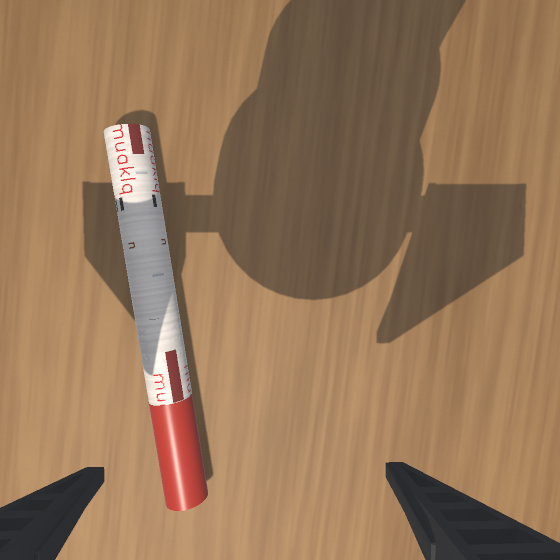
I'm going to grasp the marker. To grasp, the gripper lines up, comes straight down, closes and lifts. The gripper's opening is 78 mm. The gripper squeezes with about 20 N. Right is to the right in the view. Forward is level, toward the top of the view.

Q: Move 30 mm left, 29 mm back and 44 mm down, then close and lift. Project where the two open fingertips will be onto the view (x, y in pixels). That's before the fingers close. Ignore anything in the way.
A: (70, 488) and (274, 485)

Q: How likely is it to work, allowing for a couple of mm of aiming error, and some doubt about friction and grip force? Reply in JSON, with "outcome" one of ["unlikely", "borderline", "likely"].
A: {"outcome": "likely"}
